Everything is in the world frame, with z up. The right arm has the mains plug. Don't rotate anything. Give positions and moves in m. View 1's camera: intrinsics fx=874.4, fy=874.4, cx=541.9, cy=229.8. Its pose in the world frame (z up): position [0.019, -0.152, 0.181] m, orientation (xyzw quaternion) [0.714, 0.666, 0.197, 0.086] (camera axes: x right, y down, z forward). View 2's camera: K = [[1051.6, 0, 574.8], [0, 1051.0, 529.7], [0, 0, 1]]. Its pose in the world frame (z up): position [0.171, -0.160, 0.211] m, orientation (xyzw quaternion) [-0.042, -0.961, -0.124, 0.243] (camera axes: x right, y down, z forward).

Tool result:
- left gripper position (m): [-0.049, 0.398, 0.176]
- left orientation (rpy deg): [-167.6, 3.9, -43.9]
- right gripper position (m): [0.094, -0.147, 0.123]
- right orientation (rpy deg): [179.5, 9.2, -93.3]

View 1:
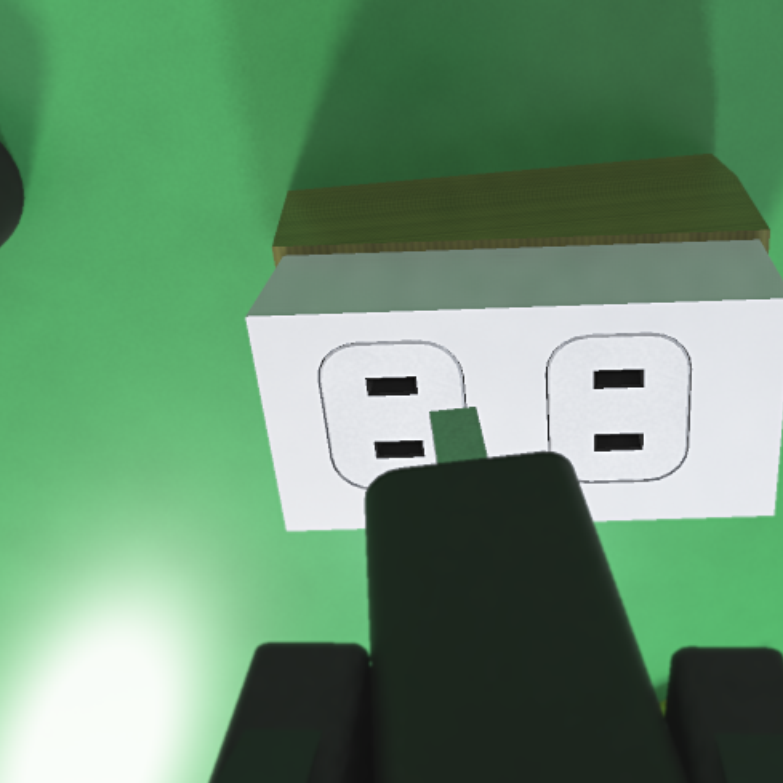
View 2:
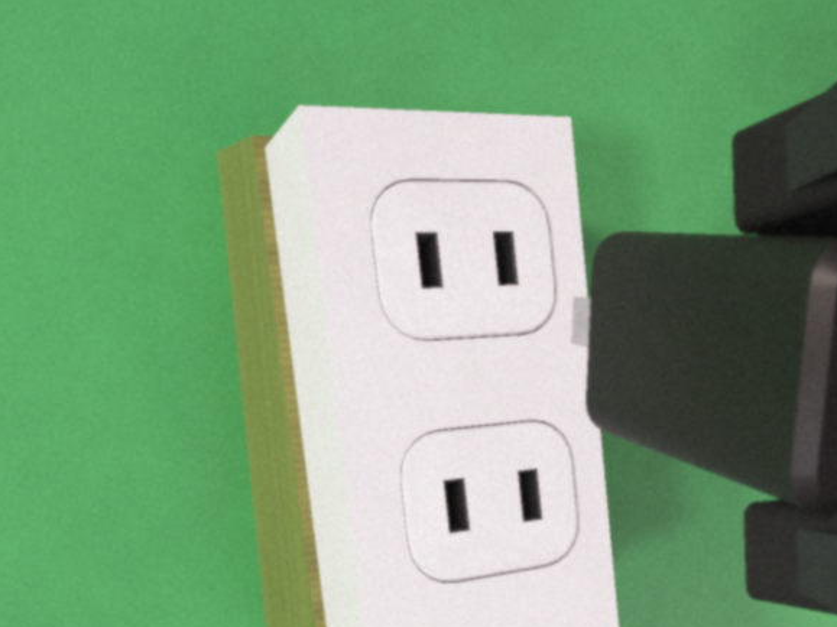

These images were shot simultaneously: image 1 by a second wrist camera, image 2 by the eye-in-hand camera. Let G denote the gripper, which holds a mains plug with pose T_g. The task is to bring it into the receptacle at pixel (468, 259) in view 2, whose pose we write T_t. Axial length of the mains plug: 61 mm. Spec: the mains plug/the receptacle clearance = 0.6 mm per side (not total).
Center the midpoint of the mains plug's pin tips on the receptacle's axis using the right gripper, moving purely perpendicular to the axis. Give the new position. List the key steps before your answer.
Now at [0.094, -0.147, 0.123]
Move by [0.011, -0.012, -0.002]
x: 0.094 + 0.011 = 0.105
y: -0.147 - 0.012 = -0.159
z: 0.123 - 0.002 = 0.121
Answer: [0.105, -0.159, 0.121]
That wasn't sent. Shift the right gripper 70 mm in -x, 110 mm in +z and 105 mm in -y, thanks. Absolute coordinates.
[0.024, -0.252, 0.233]
